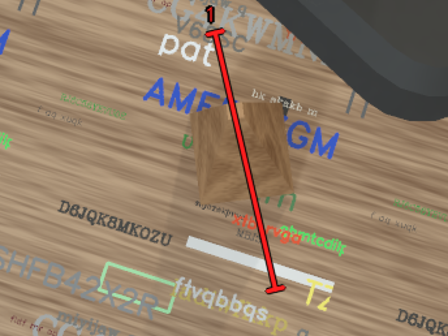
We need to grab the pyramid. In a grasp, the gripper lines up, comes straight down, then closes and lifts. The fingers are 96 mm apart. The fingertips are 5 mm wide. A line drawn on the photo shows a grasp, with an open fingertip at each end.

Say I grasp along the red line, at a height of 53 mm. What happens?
It's held firmly, and lifts cleanly.
